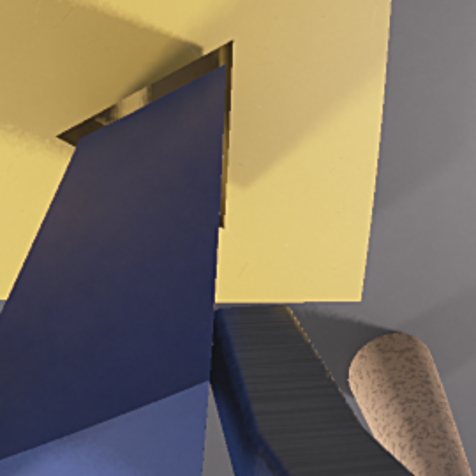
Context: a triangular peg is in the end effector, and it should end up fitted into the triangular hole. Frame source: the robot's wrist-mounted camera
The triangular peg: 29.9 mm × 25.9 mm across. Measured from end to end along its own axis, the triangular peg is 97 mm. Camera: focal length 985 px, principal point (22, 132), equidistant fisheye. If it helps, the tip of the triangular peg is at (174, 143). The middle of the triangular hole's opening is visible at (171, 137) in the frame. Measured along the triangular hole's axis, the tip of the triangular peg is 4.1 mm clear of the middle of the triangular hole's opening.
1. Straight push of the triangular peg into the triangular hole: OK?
Not yet. Tilt the triangular peg's rear end 7° right, pivoting on its leading end. Then guide it straight in.
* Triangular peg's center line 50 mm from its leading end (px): (151, 271)
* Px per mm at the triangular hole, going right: 5.5
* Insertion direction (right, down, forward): [0.09, -0.33, 0.94]
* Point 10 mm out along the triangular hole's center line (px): (174, 156)
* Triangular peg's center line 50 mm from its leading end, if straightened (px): (195, 271)
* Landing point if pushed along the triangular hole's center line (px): (173, 135)
